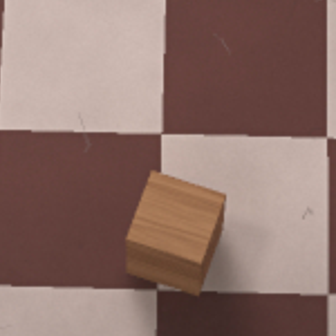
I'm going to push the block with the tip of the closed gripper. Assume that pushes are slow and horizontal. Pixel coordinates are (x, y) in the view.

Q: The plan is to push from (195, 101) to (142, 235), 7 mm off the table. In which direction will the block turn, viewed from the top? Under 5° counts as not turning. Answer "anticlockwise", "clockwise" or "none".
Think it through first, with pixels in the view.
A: In the view, it goes mostly down.
The center of mass is at (175, 234). Projected to the push's height, it's at (175, 242).
The push's line passes left of the center of mass.
Pushing down, left of the center of mass, turns it counterclockwise.
Answer: anticlockwise
